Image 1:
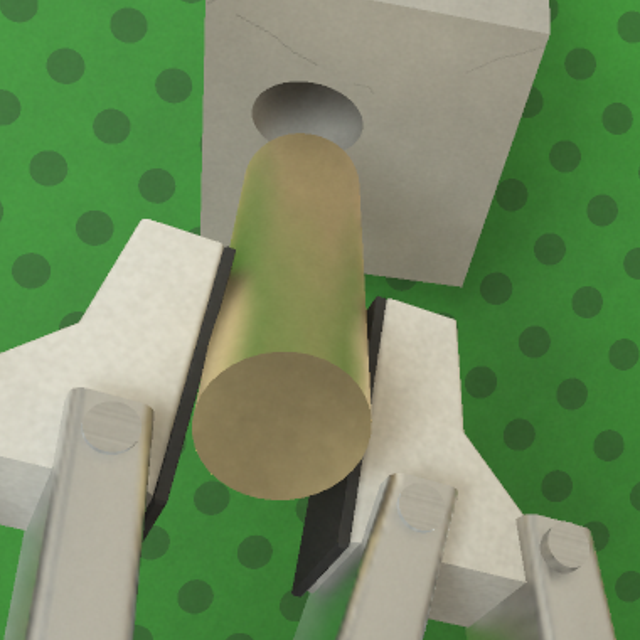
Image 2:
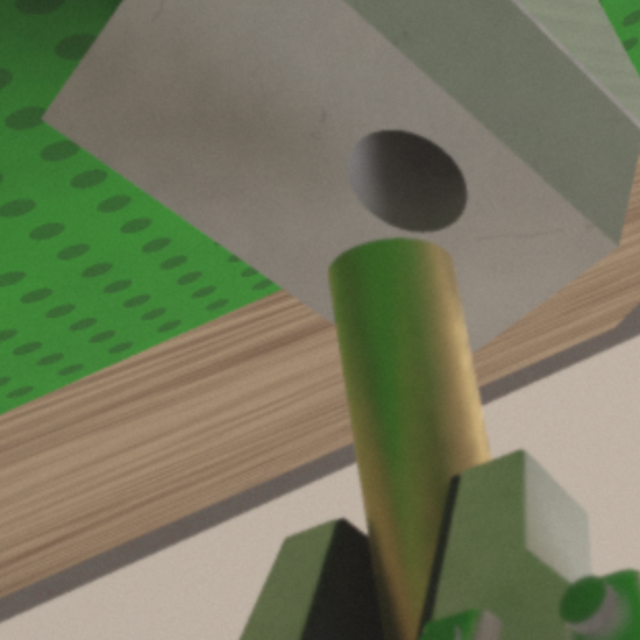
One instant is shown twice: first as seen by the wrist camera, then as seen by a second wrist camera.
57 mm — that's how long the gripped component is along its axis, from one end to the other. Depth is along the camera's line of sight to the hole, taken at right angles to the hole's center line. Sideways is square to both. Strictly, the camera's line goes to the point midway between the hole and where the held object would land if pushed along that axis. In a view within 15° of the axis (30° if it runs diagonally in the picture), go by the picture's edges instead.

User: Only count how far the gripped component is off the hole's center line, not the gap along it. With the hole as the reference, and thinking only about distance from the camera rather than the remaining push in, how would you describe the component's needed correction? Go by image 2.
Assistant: Closer to the camera

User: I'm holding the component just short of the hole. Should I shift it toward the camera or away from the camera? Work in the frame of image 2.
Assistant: I should shift it toward the camera.

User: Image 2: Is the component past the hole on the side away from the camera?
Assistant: Yes

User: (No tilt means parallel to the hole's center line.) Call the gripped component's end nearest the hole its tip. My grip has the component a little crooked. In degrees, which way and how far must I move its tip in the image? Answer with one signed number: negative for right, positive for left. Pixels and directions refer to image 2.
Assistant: -28°

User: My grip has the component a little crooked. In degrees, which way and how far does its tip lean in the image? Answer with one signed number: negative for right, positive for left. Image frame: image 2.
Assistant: 28°

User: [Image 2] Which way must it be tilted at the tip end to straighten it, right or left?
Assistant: right

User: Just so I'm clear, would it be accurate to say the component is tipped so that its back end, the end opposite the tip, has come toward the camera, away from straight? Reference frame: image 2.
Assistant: No

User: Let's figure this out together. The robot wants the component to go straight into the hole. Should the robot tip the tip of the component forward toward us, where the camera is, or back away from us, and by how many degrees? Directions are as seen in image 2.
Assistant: Back away from us, 12 degrees.

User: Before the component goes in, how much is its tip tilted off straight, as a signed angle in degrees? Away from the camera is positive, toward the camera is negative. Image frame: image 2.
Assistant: -12°

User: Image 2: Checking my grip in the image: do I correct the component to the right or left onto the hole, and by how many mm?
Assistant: Left, 2.5 mm

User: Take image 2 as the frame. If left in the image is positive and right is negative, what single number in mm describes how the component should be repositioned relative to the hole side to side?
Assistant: +2.5 mm

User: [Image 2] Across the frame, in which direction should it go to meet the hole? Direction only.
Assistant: left
